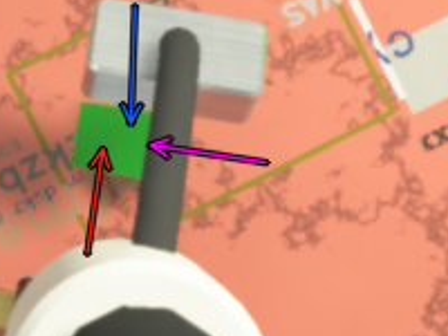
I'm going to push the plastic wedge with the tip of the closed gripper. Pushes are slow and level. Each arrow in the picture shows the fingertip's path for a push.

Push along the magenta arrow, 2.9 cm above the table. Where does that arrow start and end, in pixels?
From (266, 162) to (151, 145)

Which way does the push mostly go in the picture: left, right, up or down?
left

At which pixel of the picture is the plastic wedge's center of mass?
(130, 142)

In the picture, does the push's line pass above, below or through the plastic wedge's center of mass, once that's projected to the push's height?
Through it

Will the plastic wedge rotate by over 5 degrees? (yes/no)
no
